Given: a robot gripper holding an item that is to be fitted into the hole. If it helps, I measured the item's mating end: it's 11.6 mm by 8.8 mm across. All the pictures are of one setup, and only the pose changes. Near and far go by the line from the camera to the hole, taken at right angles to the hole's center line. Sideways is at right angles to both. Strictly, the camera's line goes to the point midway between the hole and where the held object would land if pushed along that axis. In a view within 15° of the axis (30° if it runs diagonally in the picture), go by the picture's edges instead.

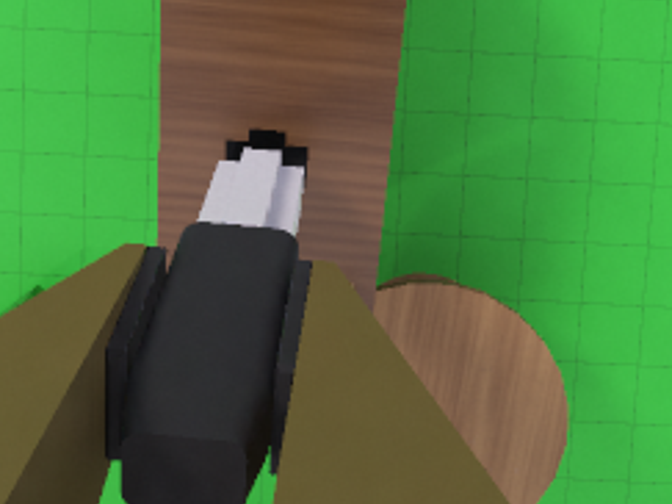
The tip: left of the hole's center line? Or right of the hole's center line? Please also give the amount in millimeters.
0 mm
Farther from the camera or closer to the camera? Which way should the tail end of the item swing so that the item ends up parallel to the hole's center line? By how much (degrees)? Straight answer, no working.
0 degrees
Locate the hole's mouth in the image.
[265, 164]
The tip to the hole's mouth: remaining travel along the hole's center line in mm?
4 mm

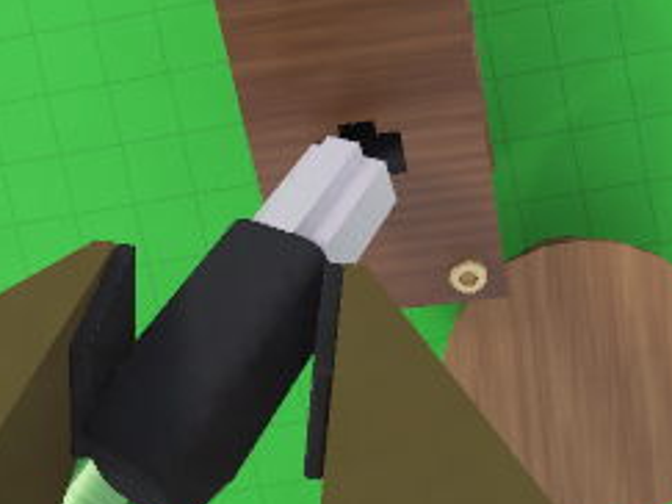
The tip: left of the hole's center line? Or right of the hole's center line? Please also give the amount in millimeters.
Left, 1 mm
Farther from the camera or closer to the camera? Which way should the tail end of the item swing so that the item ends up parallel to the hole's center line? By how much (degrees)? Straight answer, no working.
Closer, 17 degrees
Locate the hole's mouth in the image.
[362, 157]
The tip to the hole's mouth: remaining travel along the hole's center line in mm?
6 mm

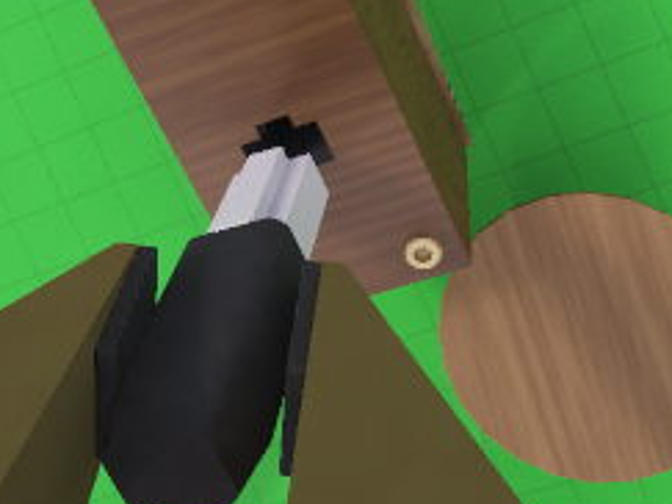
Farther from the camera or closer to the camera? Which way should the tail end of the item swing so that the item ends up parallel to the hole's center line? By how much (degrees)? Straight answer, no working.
Closer, 1 degree
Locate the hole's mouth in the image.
[287, 153]
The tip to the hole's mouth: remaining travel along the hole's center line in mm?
4 mm

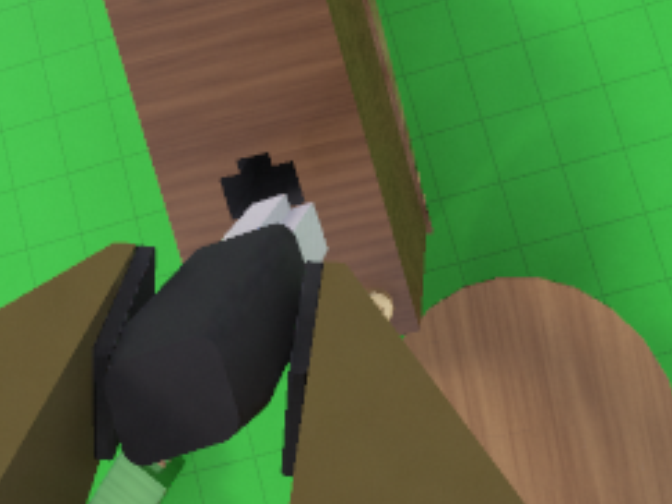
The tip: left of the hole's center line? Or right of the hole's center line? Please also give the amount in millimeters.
Right, 5 mm
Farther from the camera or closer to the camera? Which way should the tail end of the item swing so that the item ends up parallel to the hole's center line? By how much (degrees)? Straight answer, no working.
Farther, 8 degrees
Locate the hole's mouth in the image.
[262, 190]
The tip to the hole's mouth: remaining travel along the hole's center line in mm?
10 mm

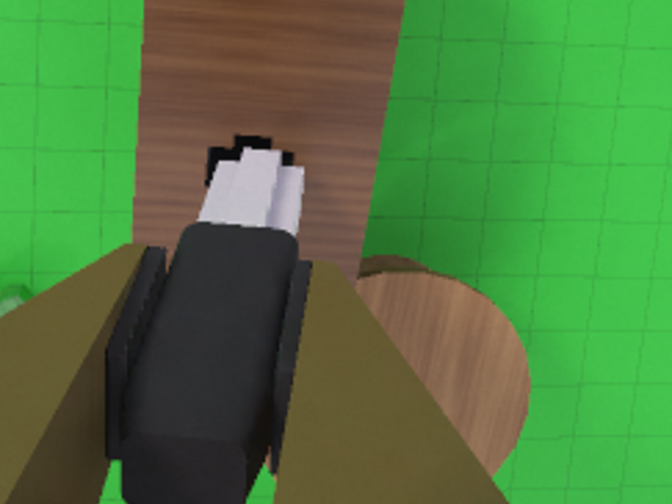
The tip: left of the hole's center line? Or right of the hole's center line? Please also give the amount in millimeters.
Right, 2 mm
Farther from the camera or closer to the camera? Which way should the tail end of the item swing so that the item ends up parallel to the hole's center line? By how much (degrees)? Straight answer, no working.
Farther, 3 degrees
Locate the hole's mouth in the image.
[249, 169]
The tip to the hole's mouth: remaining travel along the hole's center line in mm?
1 mm

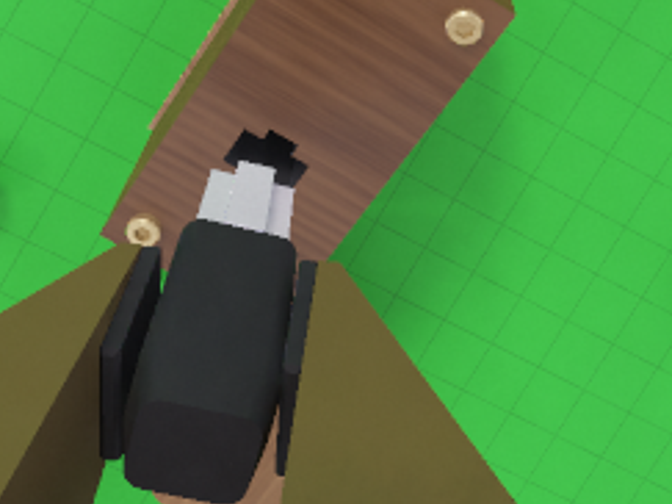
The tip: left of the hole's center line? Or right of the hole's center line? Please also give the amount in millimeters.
Left, 1 mm
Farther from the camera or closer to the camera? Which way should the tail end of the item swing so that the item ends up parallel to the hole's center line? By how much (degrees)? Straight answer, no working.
Farther, 8 degrees
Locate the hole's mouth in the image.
[265, 163]
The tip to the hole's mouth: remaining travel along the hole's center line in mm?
14 mm

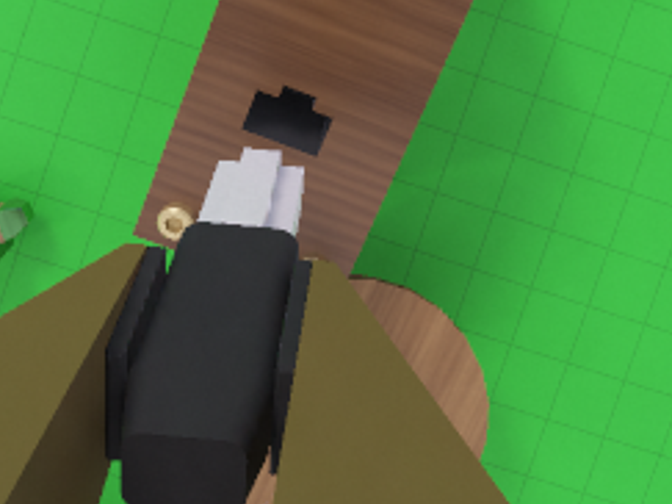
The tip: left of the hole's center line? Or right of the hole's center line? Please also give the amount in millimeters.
Left, 1 mm
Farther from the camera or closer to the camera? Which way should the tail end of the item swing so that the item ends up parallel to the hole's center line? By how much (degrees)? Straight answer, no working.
Closer, 3 degrees
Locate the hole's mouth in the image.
[287, 123]
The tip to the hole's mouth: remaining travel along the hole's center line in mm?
8 mm

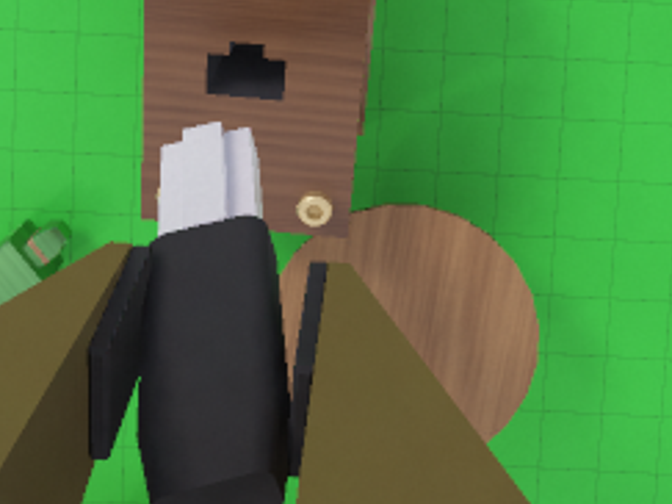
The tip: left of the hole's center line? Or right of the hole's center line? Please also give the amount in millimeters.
Left, 1 mm
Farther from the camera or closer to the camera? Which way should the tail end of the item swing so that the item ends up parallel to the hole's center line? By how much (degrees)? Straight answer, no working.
Closer, 11 degrees
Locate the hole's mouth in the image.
[245, 77]
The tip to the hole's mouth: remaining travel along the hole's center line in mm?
14 mm
